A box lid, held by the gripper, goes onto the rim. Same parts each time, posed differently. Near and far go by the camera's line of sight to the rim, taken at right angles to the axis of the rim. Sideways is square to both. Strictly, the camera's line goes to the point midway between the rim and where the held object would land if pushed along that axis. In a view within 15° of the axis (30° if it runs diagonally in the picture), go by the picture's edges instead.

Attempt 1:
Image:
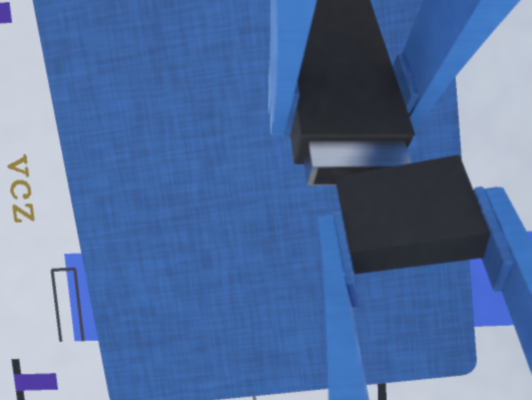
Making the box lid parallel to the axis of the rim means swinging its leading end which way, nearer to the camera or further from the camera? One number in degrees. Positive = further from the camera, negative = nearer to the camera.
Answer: 0
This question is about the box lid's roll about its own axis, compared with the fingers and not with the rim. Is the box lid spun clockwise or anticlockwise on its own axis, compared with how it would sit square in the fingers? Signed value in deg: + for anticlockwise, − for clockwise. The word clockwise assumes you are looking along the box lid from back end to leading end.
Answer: 0
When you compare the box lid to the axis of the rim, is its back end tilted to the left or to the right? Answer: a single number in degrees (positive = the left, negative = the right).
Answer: 0
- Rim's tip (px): (358, 176)

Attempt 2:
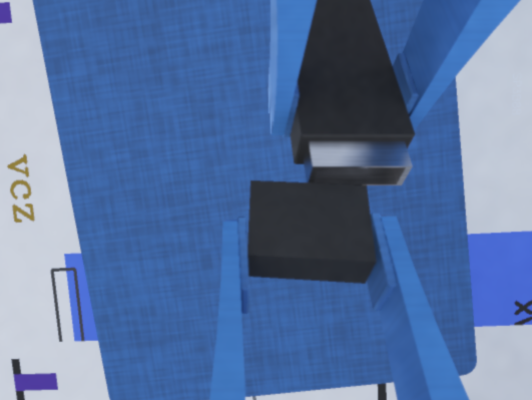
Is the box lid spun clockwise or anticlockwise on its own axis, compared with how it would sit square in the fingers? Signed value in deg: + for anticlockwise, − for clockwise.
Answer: 0
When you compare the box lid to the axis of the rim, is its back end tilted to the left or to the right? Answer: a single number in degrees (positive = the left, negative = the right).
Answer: 5
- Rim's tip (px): (358, 176)

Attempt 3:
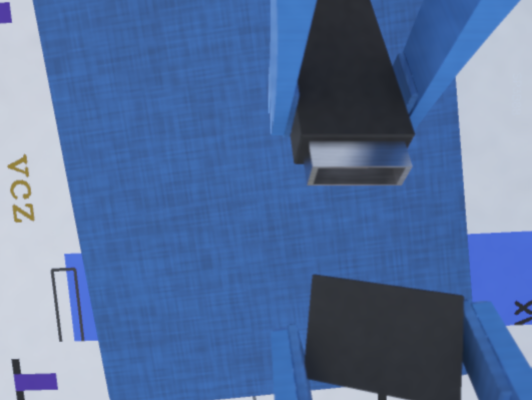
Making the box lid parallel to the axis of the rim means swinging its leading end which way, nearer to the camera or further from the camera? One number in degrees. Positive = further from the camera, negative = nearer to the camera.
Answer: 21
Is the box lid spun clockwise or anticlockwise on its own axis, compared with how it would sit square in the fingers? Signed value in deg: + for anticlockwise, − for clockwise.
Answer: 4
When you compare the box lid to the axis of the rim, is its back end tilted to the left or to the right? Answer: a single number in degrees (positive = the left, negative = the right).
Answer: 16
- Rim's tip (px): (358, 176)

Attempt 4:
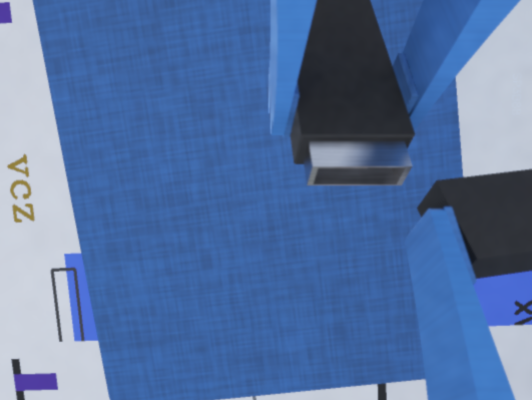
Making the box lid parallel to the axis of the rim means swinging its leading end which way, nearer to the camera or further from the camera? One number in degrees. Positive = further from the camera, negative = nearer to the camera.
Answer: 4
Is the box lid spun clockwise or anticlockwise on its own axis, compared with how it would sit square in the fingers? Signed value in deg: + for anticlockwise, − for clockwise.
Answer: 0
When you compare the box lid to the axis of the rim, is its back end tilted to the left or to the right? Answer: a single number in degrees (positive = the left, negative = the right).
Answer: -8
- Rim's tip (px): (358, 176)

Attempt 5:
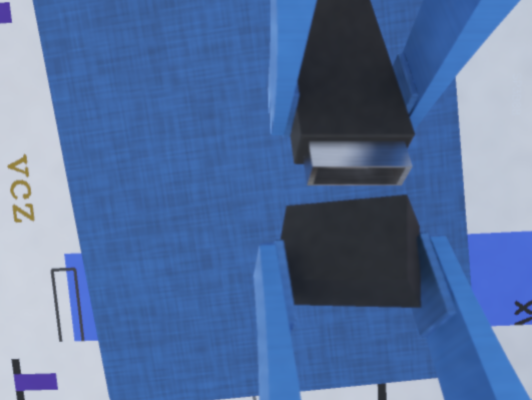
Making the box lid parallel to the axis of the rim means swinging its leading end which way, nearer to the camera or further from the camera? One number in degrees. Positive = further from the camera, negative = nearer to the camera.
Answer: -6
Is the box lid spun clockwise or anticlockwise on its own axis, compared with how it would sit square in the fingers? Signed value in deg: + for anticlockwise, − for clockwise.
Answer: 30
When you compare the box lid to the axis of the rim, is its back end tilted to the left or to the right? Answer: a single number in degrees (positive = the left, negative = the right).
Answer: 13
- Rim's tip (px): (358, 176)

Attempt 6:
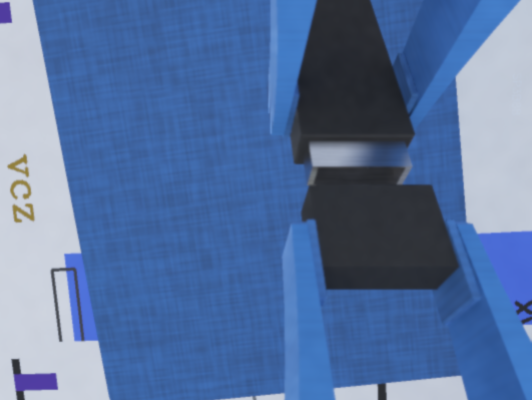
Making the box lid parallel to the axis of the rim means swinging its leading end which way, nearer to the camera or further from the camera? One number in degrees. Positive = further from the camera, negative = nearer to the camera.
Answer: 0
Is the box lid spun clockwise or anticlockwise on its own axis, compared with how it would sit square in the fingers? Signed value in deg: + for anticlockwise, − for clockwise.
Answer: 0
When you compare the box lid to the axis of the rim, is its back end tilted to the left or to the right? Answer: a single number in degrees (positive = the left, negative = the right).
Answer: 0
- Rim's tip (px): (358, 176)

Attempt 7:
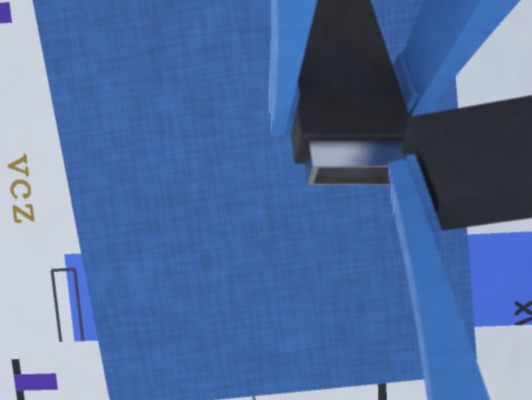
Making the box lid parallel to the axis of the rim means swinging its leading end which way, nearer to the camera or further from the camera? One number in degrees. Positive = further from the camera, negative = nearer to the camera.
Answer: 2
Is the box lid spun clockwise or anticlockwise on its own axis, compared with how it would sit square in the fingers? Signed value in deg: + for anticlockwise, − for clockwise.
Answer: -6
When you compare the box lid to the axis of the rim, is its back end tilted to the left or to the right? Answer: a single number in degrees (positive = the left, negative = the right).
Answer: -2
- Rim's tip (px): (358, 176)

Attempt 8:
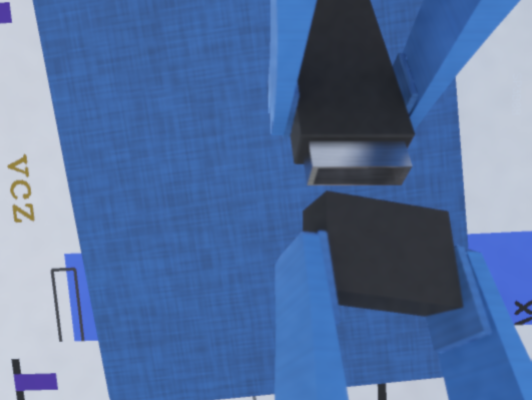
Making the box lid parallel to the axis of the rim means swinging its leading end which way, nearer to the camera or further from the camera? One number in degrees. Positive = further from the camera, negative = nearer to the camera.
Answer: 8
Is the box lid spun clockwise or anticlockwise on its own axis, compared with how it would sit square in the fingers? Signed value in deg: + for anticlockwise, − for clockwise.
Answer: 0
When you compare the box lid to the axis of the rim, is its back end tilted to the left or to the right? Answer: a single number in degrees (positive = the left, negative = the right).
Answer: 8
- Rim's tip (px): (358, 176)
